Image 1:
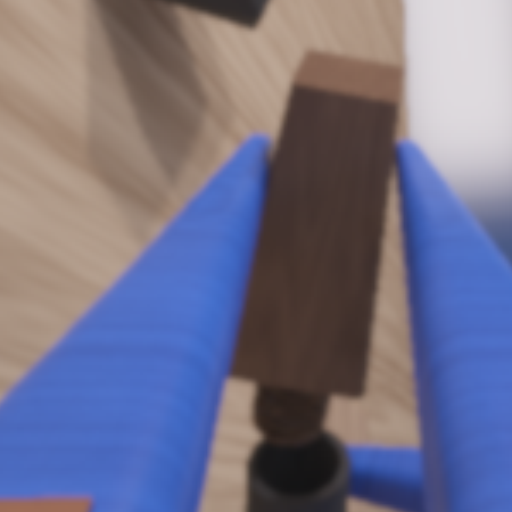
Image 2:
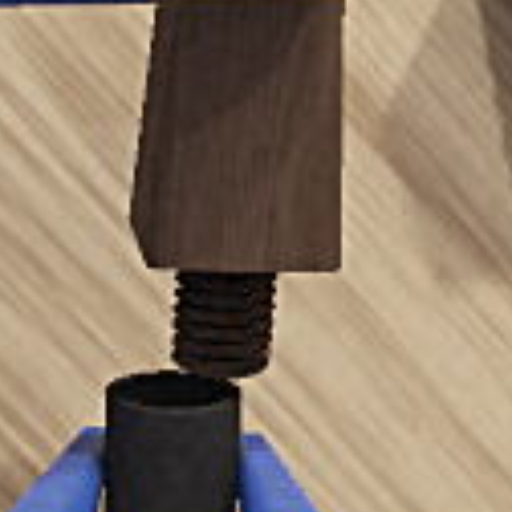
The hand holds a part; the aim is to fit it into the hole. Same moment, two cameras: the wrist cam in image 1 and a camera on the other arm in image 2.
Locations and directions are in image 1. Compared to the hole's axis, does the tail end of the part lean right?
yes
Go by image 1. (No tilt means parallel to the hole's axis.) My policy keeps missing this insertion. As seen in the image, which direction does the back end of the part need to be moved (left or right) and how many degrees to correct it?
Left, 6 degrees
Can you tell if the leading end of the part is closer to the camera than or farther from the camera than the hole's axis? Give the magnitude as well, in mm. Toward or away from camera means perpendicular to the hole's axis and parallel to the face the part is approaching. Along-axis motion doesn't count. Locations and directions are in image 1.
farther, 8.0 mm
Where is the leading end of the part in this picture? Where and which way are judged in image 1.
(288, 419)
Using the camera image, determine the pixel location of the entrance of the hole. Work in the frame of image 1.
(299, 462)
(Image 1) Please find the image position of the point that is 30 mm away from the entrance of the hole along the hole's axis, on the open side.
(305, 335)
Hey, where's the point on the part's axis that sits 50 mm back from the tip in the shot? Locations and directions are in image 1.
(327, 206)
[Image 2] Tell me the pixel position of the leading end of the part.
(220, 360)
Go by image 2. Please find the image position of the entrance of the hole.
(174, 390)
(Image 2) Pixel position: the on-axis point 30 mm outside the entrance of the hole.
(181, 194)
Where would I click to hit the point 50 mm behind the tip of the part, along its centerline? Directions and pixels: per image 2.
(244, 33)
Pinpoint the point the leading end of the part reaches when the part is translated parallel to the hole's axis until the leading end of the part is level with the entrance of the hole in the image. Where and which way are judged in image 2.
(219, 382)
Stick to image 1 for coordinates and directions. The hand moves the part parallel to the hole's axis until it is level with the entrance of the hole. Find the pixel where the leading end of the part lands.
(287, 432)
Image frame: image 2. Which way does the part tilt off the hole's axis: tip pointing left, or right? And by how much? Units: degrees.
left, 1°
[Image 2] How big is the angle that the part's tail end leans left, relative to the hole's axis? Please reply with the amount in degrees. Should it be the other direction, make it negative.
-1
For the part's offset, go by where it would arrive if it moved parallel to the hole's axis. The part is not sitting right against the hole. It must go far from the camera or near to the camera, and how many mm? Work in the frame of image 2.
Near to the camera, by 4.9 mm.
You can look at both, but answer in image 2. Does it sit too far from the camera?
Yes.
